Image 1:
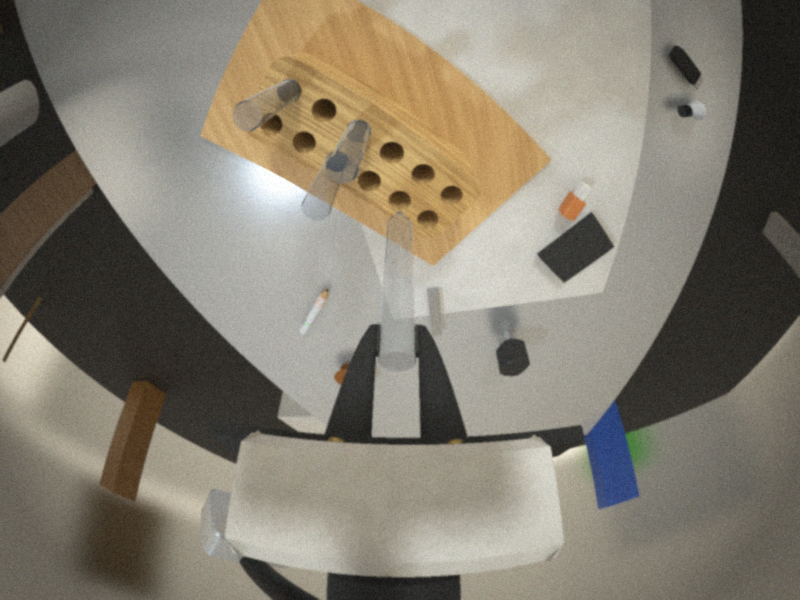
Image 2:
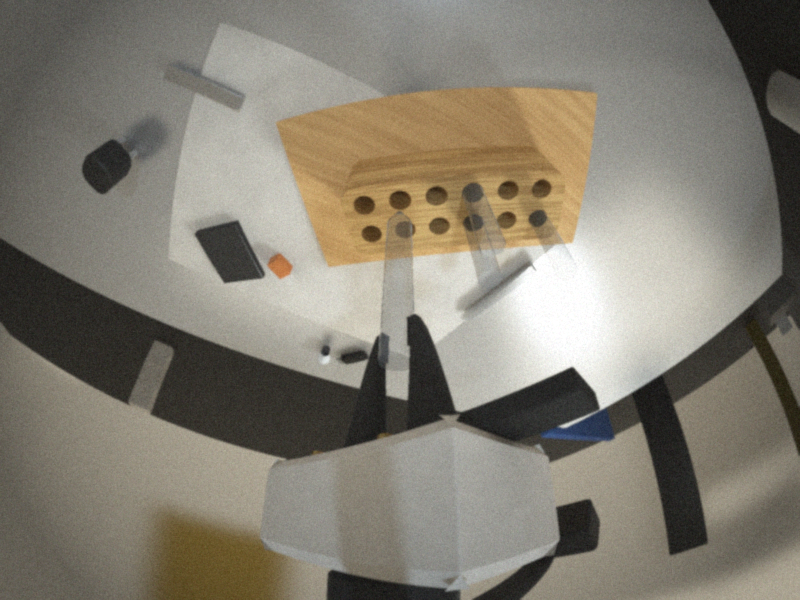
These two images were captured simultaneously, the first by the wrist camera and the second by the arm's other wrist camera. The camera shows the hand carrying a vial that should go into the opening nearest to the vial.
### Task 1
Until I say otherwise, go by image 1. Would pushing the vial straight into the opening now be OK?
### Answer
Yes. It's lined up and straight, so slide it straight in.
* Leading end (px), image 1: (399,213)
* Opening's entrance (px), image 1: (399,200)
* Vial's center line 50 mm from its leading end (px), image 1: (398,263)
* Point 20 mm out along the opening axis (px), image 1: (399,215)
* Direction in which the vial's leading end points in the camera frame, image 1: [0.01, -0.74, 0.68]
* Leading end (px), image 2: (399,213)
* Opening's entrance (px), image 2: (400,200)
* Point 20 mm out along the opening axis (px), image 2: (399,215)
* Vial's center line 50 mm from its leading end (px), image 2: (398,262)
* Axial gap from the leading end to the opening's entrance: 0.0174 m
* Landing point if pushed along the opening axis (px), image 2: (399,200)
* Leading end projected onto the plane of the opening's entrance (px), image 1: (400,200)
